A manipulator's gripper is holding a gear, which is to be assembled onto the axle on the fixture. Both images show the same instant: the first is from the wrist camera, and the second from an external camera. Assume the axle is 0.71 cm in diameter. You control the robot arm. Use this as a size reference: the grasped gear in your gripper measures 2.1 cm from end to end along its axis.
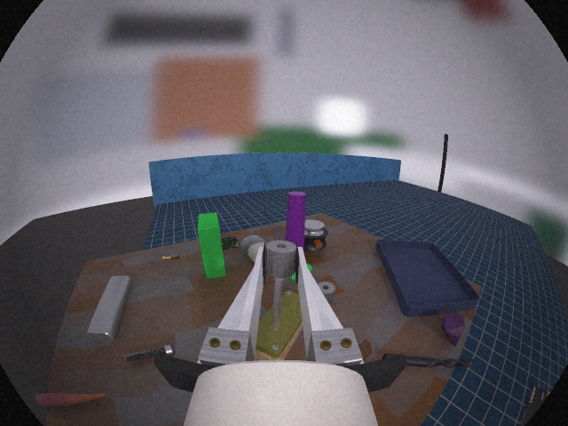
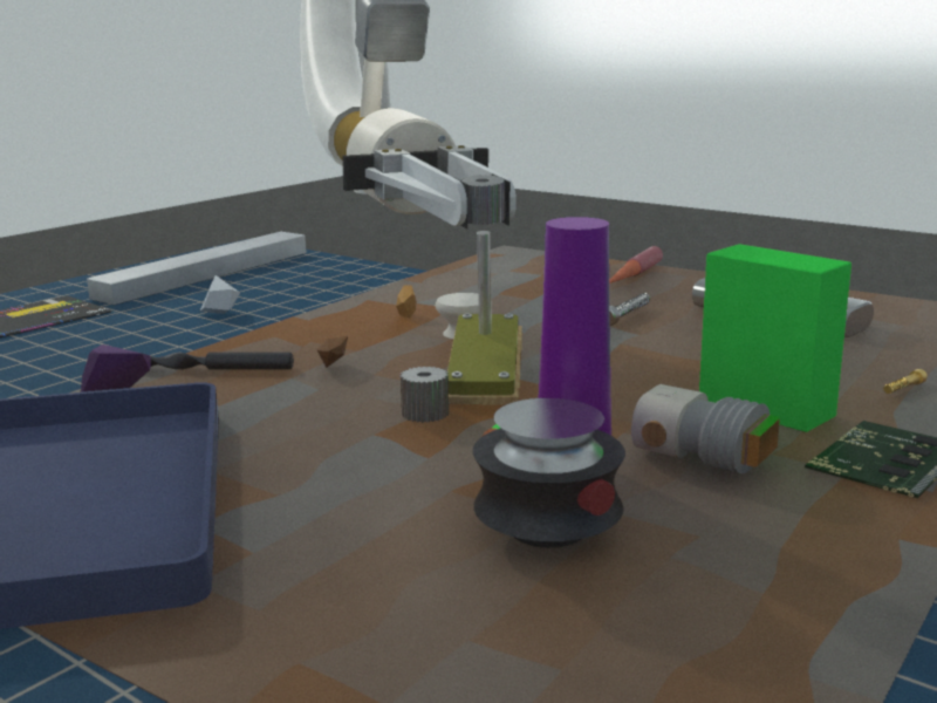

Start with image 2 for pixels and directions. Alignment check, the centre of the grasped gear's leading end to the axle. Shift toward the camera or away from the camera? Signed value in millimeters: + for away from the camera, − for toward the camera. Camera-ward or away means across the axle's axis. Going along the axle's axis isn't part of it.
0
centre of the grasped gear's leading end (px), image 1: [279, 270]
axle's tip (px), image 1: [279, 278]
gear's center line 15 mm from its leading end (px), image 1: [280, 253]
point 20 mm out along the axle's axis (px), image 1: [280, 256]
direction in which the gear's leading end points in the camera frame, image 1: [-0.07, 0.97, 0.25]
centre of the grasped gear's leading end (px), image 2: [483, 218]
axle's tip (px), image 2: [483, 232]
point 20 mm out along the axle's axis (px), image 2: [482, 197]
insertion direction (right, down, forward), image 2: [0.03, 0.91, 0.41]
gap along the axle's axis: 8 mm
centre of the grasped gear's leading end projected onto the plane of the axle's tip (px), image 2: [483, 232]
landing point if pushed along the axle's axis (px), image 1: [279, 278]
